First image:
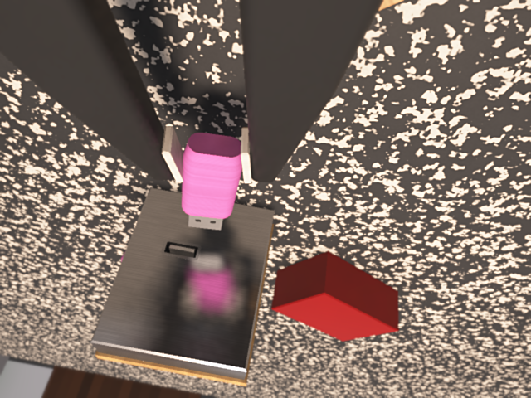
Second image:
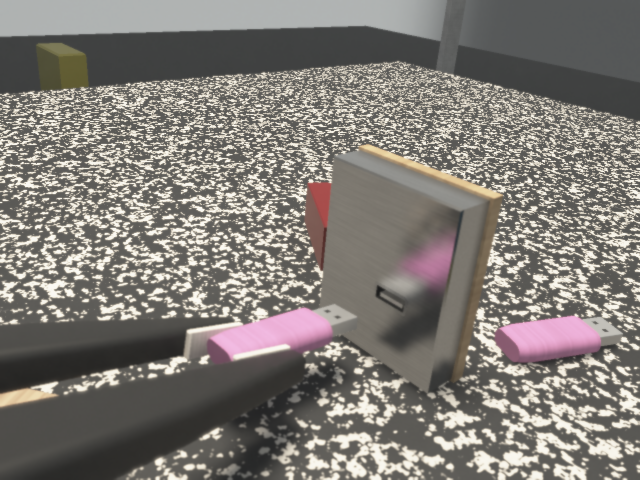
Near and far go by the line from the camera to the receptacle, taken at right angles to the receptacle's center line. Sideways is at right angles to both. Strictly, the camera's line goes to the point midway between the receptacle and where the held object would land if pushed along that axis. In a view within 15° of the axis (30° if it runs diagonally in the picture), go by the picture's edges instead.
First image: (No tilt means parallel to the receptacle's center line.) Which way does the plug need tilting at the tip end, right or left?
Right
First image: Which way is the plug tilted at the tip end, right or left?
Left
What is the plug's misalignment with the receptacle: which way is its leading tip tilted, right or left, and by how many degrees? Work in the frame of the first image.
Left, 4 degrees
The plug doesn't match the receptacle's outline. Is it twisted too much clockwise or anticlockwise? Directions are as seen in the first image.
anticlockwise
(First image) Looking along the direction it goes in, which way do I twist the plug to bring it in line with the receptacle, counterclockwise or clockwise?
Twist it 8° clockwise.
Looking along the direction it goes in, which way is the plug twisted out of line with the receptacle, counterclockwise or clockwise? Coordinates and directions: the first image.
It's twisted 8° counterclockwise out of line.
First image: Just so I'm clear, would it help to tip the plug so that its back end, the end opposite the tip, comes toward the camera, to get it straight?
No
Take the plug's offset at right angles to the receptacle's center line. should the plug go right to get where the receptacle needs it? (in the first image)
no
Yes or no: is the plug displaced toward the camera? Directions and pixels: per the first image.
No
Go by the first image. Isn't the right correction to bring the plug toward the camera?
Yes
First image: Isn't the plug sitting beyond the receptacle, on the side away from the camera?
Yes
